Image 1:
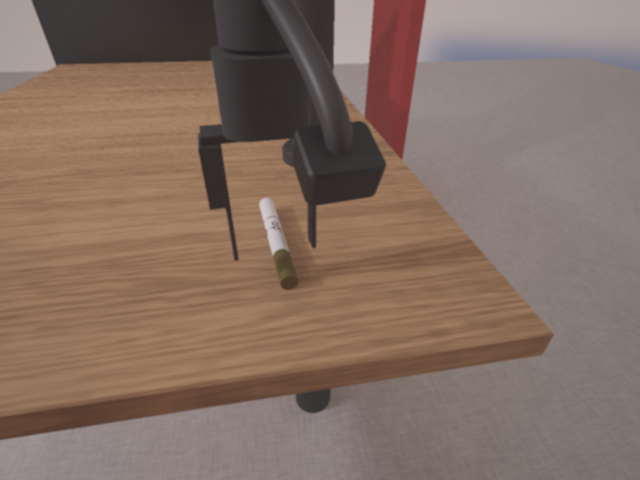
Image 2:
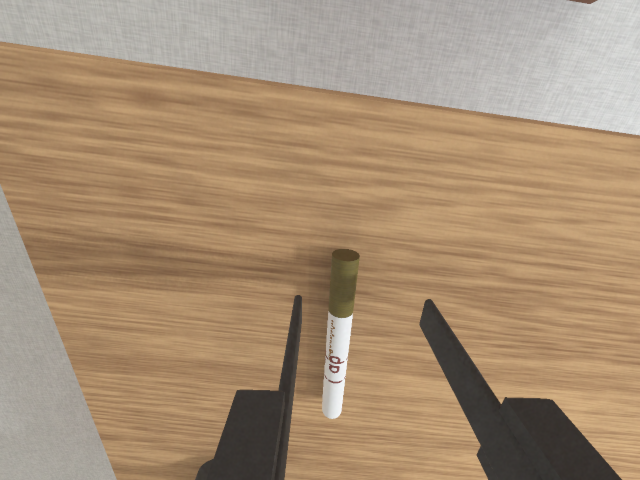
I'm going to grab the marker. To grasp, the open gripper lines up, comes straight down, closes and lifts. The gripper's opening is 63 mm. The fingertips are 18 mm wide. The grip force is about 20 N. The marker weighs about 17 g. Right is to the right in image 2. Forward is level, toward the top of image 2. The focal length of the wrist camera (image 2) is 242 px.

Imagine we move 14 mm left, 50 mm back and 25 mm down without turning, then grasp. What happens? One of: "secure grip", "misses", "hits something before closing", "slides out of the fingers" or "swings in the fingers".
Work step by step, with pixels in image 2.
Open fingertips: (287, 343) and (376, 345)
Their height above the table: 7 mm
Way in: clear.
The fingers overlap it by 9 mm from their tips.
Width at the pads: 15 mm
Once gripped, the pads press on it head-on.
Weight: about 17 g
Center of mass: (337, 343), 2 mm horizontally from the middle of where it's gripped
The pads can hold that.
Answer: secure grip

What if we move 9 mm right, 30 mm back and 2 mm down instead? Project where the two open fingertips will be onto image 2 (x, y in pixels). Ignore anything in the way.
(320, 347) and (427, 350)

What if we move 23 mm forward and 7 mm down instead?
(302, 263) and (423, 267)

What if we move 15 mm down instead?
(304, 291) and (411, 294)
